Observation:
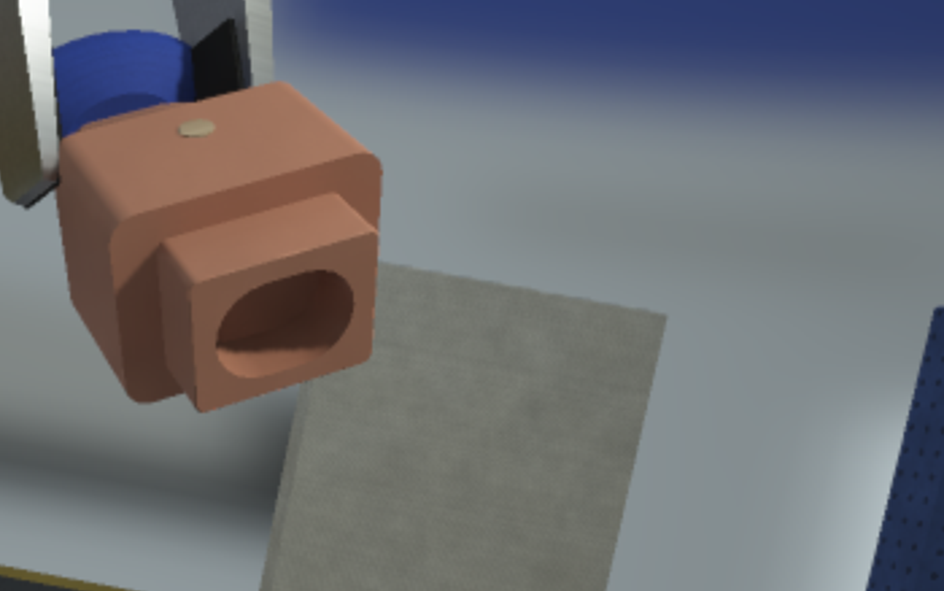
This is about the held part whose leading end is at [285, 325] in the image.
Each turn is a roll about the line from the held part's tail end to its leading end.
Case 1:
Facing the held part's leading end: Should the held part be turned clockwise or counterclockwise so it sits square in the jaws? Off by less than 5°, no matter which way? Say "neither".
clockwise
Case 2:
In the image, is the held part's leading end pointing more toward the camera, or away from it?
toward
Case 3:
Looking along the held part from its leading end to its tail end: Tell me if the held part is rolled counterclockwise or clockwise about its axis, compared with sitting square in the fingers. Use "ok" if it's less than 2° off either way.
counterclockwise
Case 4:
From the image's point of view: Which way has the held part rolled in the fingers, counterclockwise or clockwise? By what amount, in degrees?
counterclockwise, 29°
